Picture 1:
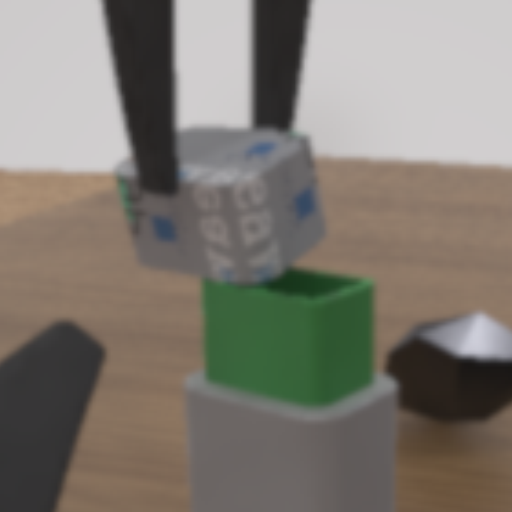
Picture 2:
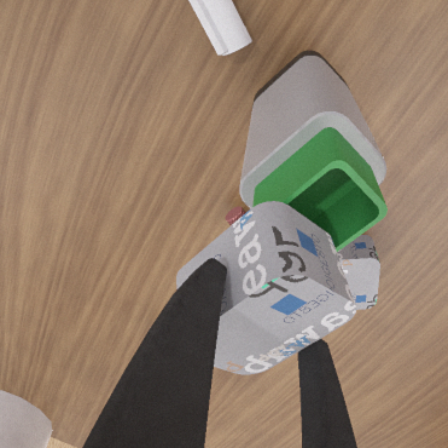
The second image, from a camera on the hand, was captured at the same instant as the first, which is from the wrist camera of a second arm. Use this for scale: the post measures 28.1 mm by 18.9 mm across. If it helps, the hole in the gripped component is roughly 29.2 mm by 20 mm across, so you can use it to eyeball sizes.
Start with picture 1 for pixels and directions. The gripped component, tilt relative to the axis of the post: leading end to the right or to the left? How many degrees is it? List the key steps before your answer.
Leading end at x=231, y=246
10 mm back along its center line: x=220, y=199
If it were straight, that would be at x=229, y=195
The difference has a component of 9.0 px to the left
At about 5.32 px/mm, that's 9.0 / 5.32 = 1.7 mm
Its rear end leans asin(1.7 / 10) = 10° that way, so its leading end points to the right
=> 10 degrees right
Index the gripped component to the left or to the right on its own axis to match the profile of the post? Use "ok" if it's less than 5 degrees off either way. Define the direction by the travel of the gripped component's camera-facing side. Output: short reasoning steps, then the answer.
Across its leading end, its midline runs from x=167, y=236 to x=301, y=258
Matched to the post, that would run from x=167, y=236 to x=301, y=258
So it's rolled about 0°
=> ok
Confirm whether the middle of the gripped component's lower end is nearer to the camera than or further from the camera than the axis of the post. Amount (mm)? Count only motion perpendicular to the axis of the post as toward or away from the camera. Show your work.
Picture 1: leading end at x=231, y=246, post at x=287, y=280
Picture 2: leading end at x=253, y=261, post at x=318, y=222
Let g be the gap along the axis, d the offset away from picture 1's camera, and s the offset to the right in picture 1
s ≈ -10.3 mm
In picture 1 it looks 6.5 mm out along the axis: 0.97 g + 0.25 d + 0.01 s = 6.5
In picture 2 it looks -15.9 mm across the axis (right is positive): -0.96 d + 0.28 s = -15.9
Solving: g = 3.3 mm, d = 13.6 mm
=> 13.6 mm further
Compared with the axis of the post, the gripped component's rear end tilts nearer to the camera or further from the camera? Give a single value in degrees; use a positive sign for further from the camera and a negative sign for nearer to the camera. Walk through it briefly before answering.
If it were straight, the gripped component would be seen about 77° from end-on
It's seen about 66° from end-on
Its rear end leans 77 - 66 = 11° nearer to the camera, so its leading end points further from the camera
=> -11
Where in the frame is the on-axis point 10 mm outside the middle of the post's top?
x=286, y=225
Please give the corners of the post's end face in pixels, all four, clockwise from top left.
x=194, y=280, x=259, y=260, x=381, y=280, x=319, y=303
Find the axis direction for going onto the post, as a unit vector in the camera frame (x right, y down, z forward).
[0.00, 0.96, 0.29]
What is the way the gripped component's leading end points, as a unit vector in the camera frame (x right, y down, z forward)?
[0.16, 0.86, 0.49]
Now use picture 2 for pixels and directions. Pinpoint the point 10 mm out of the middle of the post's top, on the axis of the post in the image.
x=322, y=248
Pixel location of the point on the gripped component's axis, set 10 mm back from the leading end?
x=260, y=296
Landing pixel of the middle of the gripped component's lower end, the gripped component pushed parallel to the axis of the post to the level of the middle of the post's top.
x=254, y=252
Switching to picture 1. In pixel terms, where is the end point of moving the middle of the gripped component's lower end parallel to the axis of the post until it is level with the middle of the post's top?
x=231, y=264
